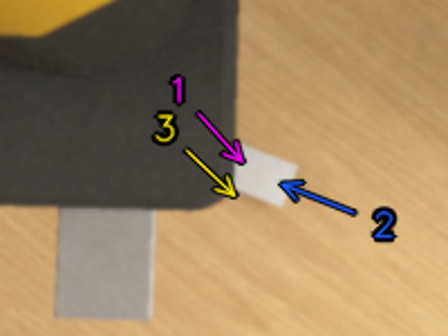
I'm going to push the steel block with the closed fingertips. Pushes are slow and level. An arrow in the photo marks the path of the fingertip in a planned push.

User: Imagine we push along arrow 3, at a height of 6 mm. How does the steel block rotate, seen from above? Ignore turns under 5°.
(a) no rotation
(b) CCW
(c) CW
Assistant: b
